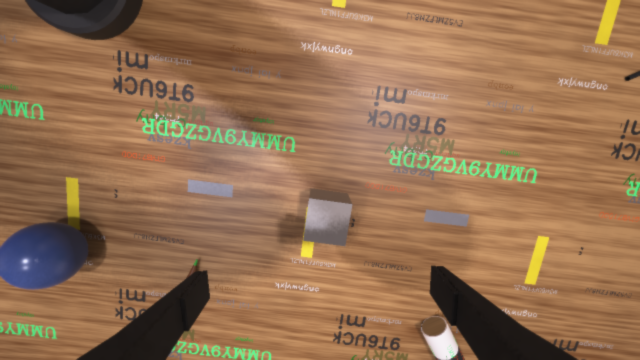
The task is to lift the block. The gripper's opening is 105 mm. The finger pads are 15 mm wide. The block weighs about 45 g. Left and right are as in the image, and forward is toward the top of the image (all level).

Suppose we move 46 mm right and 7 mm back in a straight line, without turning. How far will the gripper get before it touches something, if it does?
All the way
